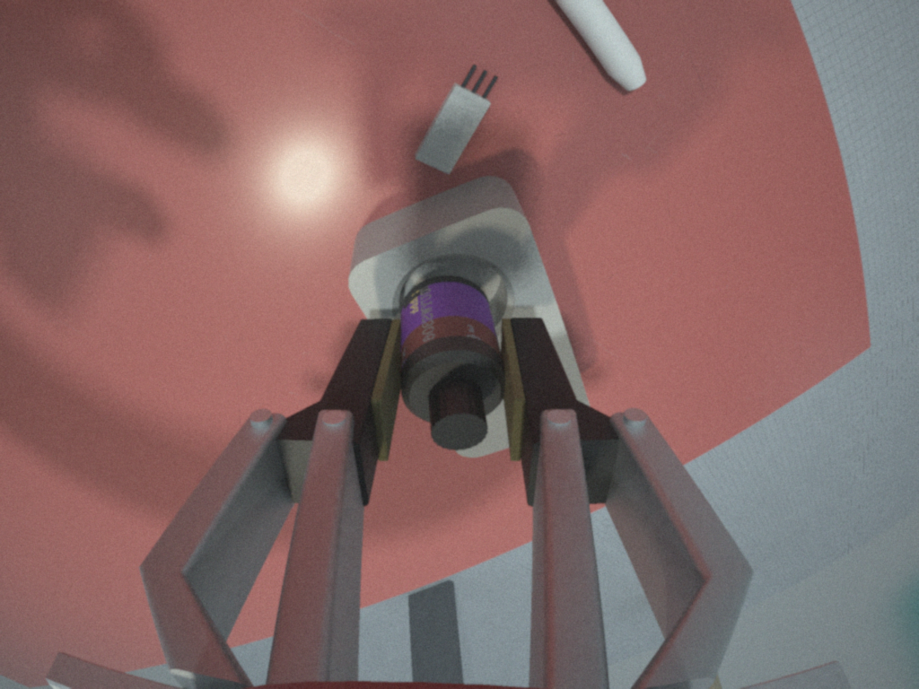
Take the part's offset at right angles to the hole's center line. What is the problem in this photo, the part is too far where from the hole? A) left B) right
A
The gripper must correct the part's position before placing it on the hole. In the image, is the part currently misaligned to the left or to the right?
To the left
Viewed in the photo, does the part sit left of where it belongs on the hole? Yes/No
Yes
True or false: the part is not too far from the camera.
True
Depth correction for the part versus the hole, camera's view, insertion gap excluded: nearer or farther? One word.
farther
